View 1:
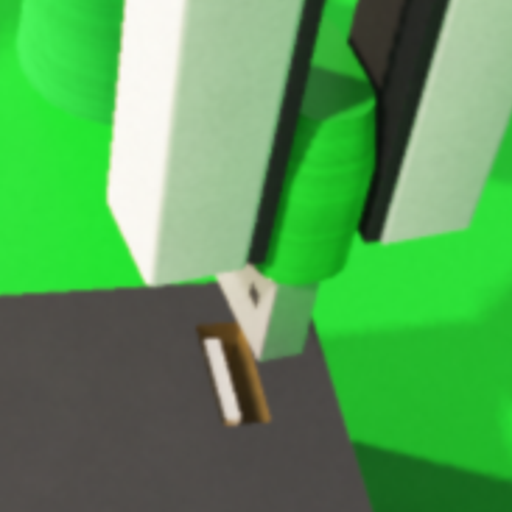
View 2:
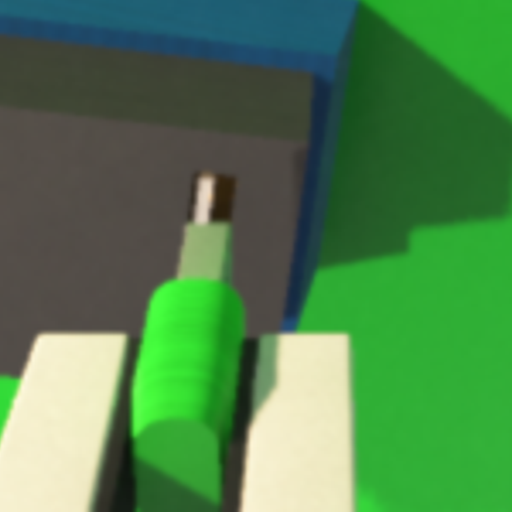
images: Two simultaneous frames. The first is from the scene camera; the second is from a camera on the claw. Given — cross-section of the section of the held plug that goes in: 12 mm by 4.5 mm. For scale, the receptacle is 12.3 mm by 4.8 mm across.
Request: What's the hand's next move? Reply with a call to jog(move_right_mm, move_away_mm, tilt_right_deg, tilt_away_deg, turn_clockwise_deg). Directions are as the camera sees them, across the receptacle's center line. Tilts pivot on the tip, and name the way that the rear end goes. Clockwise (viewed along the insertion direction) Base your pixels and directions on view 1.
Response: jog(-0.7, -0.6, 2, -1, 8)
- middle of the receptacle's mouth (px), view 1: (232, 372)
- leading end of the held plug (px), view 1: (256, 311)
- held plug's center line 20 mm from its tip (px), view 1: (292, 156)
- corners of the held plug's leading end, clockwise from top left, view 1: (211, 268), (255, 260), (303, 354), (258, 363)
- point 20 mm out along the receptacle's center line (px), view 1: (270, 233)
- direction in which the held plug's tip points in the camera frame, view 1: [-0.15, 0.59, 0.80]
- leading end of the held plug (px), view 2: (210, 270)
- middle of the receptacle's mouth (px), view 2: (209, 221)
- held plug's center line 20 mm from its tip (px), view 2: (190, 399)
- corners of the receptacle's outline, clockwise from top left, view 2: (193, 171), (237, 176), (224, 269), (181, 264)
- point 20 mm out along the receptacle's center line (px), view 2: (192, 344)
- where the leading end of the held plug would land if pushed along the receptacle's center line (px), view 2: (217, 219)
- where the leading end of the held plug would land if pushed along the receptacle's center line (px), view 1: (240, 369)
